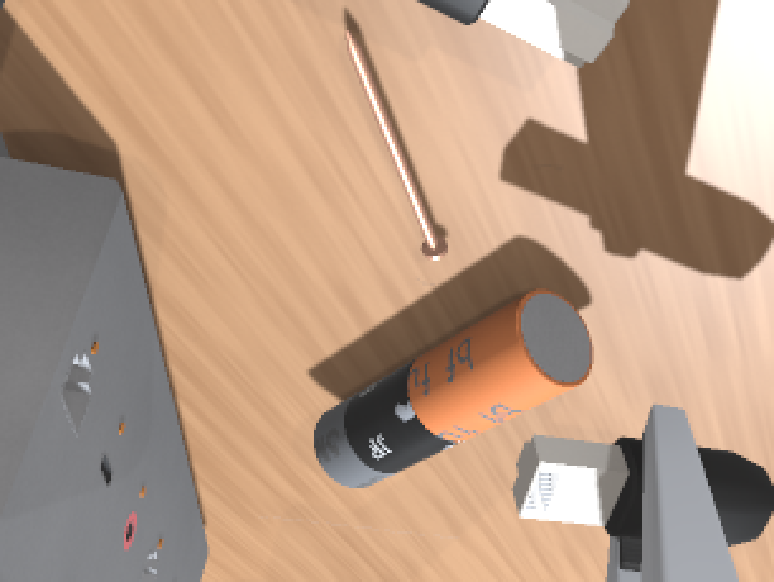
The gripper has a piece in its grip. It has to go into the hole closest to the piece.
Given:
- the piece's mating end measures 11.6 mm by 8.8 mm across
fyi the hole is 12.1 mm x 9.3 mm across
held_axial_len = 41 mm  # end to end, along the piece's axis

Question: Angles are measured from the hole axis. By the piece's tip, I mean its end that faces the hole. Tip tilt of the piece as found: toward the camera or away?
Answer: As found, the tip is tilted 14° toward the camera.

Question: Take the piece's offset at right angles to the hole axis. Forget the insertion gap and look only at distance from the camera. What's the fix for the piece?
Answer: Move it away from the camera.

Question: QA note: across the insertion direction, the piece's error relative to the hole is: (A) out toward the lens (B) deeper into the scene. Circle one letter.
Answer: A

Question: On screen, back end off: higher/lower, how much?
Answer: Higher, 3°

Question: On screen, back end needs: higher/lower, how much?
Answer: Lower, 3°

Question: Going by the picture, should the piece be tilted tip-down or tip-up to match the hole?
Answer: tip-up

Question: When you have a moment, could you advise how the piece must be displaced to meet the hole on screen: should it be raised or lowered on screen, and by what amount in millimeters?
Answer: Raised, 1 mm
